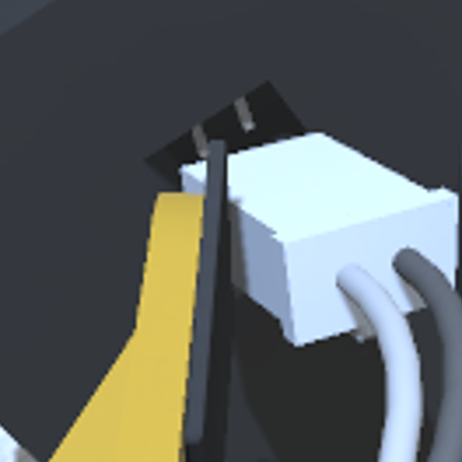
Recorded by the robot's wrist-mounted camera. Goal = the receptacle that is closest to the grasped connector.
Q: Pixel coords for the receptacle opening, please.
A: [229, 150]
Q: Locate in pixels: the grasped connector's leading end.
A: [254, 190]
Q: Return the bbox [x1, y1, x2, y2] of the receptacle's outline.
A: [143, 80, 314, 217]
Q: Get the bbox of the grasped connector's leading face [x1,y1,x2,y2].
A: [178, 131, 327, 250]
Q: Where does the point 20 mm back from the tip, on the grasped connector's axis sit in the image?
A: [374, 267]
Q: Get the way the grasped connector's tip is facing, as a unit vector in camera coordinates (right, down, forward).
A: [-0.47, -0.24, 0.85]
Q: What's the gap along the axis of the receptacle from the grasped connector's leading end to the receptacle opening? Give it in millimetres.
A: 7.7 mm
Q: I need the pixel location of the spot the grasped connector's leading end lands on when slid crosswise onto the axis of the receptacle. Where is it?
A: [247, 204]
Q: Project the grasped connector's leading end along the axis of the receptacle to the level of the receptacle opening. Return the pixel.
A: [237, 136]
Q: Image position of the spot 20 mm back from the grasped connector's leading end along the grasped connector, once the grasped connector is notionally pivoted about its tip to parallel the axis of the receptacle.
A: [309, 355]
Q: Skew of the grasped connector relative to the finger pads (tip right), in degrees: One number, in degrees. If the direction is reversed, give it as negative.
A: -26
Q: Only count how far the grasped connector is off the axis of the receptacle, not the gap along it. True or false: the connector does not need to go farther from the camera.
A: False
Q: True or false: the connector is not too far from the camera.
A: True
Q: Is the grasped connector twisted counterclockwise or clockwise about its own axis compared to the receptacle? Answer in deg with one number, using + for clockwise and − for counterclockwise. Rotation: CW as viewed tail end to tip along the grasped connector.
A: 30
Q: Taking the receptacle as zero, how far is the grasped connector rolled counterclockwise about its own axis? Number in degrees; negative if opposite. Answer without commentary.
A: -30
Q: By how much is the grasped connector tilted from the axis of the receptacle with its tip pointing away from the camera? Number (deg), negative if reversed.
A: 13
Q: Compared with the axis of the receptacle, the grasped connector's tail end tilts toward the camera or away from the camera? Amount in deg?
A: toward, 13°
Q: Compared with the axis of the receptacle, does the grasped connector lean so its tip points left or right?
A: left
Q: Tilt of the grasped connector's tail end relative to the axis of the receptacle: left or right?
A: right
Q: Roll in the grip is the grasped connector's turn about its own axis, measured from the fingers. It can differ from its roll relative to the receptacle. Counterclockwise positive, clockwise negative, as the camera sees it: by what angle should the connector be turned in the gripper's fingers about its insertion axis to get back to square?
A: -8°
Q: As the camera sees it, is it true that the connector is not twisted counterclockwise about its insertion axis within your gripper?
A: No
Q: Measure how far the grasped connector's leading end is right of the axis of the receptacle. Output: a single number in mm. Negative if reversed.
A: 0.9
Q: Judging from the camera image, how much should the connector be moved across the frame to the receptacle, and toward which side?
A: 0.9 mm toward the left
